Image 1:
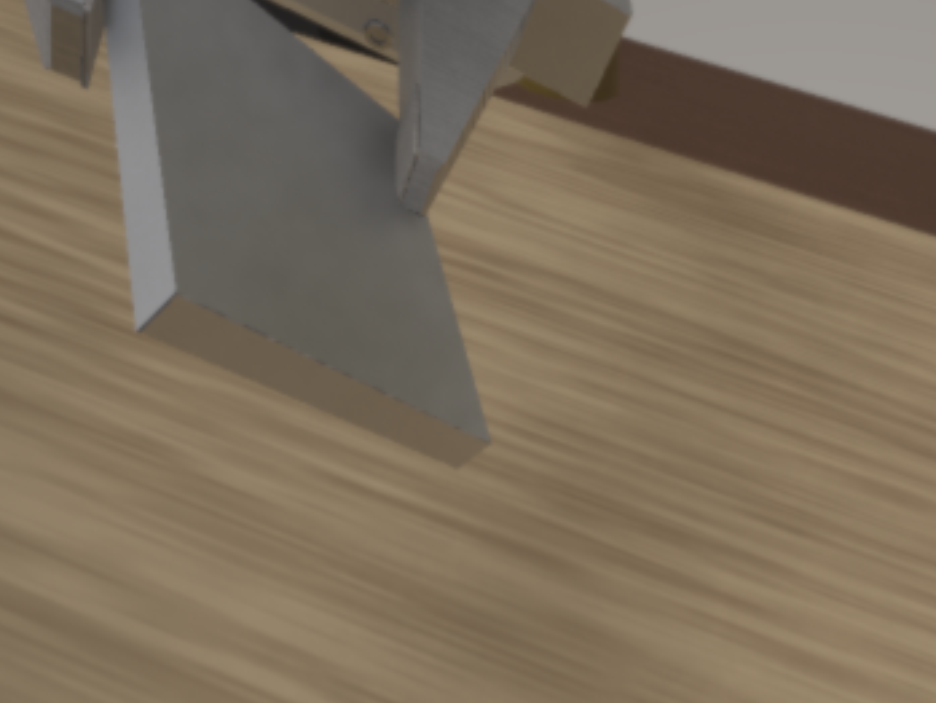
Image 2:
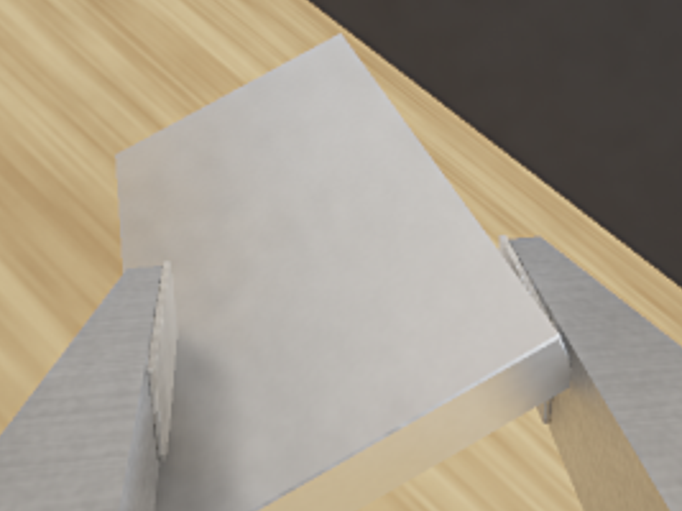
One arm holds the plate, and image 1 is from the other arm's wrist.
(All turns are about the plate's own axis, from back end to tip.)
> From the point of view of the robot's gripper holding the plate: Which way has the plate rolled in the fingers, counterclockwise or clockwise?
Counterclockwise

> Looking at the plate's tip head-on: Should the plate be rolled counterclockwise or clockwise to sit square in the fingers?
Counterclockwise
